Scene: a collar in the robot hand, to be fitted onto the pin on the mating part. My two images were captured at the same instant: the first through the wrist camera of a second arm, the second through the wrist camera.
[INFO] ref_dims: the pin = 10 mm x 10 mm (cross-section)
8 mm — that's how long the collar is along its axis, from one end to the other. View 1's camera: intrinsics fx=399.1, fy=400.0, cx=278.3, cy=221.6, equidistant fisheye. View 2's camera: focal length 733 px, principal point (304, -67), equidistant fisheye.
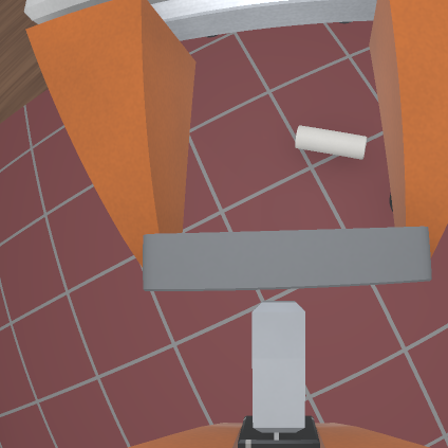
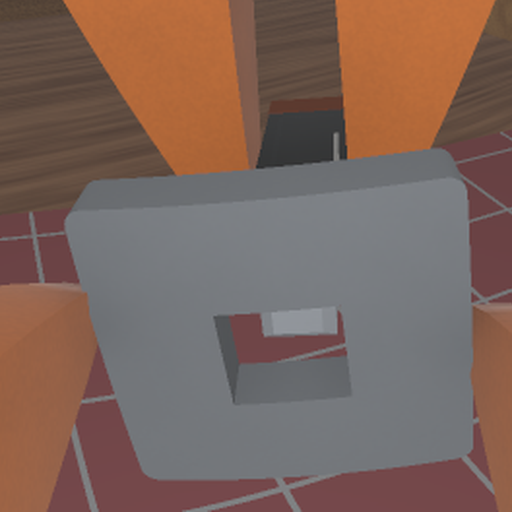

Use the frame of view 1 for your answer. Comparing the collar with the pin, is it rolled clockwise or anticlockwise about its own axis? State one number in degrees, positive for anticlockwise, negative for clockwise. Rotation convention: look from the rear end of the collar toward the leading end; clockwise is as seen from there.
+2
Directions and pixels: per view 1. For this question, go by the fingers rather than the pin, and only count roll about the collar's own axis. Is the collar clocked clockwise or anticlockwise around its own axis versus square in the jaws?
anticlockwise
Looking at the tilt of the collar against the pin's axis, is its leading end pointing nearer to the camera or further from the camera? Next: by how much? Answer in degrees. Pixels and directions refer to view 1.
nearer, 1 degree
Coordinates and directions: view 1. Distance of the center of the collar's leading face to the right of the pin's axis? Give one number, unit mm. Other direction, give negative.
+1.0
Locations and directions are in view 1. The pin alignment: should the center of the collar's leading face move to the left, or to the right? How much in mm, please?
left, 1.0 mm
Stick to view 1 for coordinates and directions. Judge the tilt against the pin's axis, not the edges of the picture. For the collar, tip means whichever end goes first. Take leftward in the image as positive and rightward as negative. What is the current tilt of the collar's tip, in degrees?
-2°
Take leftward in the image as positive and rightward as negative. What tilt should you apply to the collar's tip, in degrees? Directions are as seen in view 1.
2°
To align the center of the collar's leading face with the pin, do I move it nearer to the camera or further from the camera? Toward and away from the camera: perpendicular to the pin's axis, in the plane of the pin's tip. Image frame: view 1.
further
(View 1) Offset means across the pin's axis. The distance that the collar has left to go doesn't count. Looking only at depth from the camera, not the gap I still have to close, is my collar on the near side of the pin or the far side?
It's on the near side.
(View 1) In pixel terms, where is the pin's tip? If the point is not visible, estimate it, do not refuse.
(278, 301)
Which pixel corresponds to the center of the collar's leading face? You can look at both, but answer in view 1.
(283, 288)
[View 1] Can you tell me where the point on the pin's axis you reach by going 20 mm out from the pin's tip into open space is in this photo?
(278, 202)
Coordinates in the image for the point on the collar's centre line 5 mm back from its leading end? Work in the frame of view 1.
(283, 262)
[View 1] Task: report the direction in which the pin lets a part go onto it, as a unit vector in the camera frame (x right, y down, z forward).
[0.00, 0.99, -0.15]
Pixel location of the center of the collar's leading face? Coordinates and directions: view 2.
(286, 318)
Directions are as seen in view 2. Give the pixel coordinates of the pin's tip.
(296, 314)
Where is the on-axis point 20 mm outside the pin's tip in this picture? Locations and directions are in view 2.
(287, 415)
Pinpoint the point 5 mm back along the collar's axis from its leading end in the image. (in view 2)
(285, 342)
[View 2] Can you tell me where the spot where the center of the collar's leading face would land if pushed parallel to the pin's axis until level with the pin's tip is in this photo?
(287, 307)
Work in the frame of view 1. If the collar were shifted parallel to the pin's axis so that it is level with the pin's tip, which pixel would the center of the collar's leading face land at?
(283, 302)
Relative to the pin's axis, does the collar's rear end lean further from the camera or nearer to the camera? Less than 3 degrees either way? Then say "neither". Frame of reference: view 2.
neither
